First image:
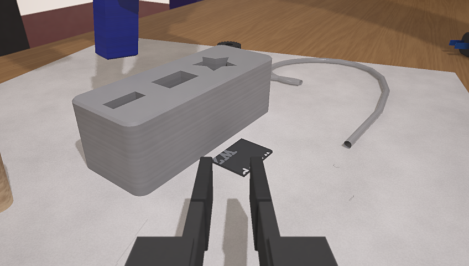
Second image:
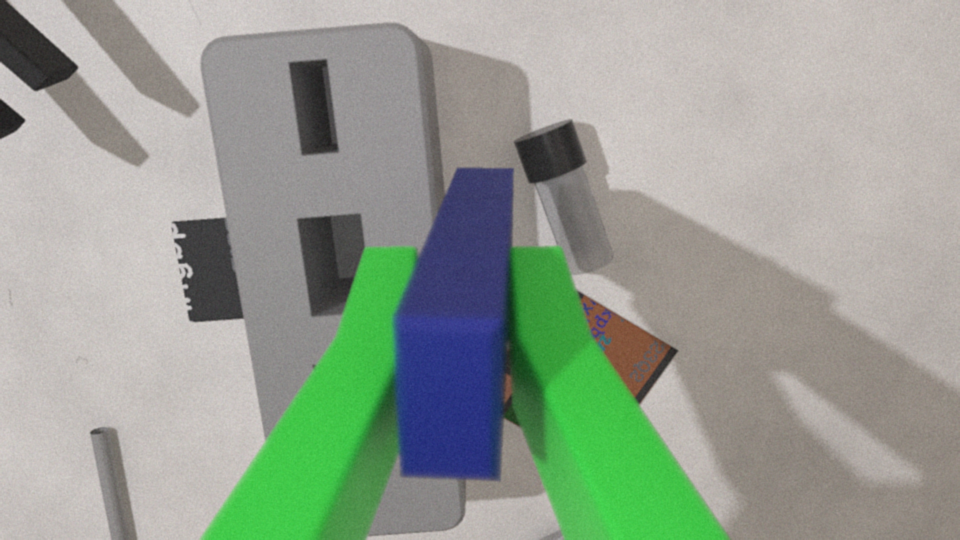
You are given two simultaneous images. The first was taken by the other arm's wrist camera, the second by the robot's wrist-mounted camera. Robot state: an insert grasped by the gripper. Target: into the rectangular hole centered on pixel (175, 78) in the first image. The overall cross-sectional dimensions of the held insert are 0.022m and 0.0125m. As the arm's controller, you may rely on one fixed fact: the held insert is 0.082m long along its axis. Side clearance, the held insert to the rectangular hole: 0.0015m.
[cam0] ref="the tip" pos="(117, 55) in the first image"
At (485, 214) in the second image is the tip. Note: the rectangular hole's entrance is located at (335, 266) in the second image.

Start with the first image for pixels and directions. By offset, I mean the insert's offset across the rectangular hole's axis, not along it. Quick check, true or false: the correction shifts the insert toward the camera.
True

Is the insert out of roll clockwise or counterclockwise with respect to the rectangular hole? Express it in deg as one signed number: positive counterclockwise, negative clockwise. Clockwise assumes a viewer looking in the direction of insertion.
-5

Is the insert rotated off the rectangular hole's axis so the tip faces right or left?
Left

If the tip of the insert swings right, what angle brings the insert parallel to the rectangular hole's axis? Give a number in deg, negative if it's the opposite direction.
7
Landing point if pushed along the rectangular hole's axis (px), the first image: (119, 70)
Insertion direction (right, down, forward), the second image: [-0.01, -0.25, 0.97]

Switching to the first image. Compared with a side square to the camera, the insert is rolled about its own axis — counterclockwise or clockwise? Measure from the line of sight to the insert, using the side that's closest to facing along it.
Counterclockwise
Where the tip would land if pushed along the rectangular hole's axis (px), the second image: (484, 207)
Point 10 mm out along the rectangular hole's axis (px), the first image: (174, 62)
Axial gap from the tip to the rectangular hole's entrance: 10 mm

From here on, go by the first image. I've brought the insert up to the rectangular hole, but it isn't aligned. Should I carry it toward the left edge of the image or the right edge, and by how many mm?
The right edge, 33 mm
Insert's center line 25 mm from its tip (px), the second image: (478, 250)
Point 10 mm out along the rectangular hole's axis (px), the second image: (327, 276)
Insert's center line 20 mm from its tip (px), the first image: (116, 22)
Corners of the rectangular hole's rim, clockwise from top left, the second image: (296, 218), (360, 213), (373, 312), (311, 317)
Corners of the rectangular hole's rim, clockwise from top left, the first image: (150, 82), (180, 70), (199, 75), (169, 88)
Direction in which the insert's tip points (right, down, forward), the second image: [0.06, -0.35, 0.93]

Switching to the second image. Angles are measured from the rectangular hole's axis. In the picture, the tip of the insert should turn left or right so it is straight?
left
